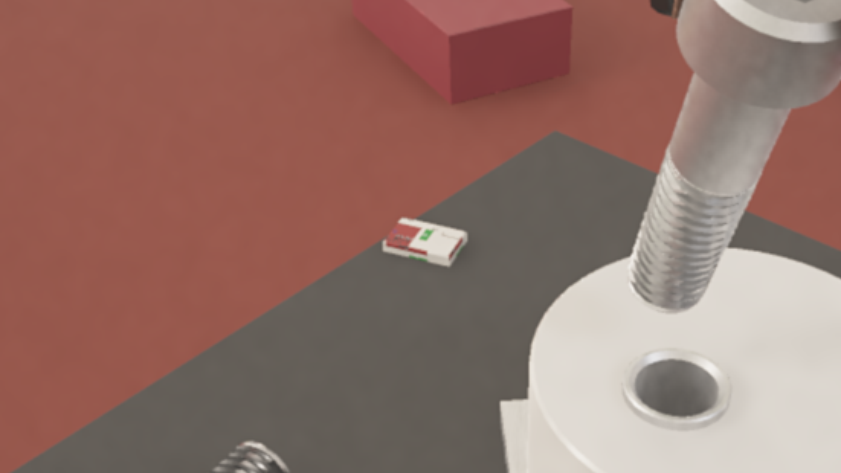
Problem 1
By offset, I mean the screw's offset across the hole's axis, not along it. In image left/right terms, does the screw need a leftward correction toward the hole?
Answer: No

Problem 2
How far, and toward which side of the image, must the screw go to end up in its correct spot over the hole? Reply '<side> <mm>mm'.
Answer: right 6.2mm

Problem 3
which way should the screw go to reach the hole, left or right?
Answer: right

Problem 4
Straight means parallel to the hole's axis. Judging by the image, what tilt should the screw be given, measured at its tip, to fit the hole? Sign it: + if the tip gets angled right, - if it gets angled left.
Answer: 9°

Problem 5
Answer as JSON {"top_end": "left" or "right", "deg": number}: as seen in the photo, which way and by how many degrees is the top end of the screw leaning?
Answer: {"top_end": "right", "deg": 9}

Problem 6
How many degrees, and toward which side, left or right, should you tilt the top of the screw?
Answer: 9 degrees, left

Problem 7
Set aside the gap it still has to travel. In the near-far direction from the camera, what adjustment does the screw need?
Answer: Move it nearer the camera.

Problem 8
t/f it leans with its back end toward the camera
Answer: true

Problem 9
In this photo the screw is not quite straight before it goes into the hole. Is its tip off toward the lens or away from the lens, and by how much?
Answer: Away from the lens, 18°
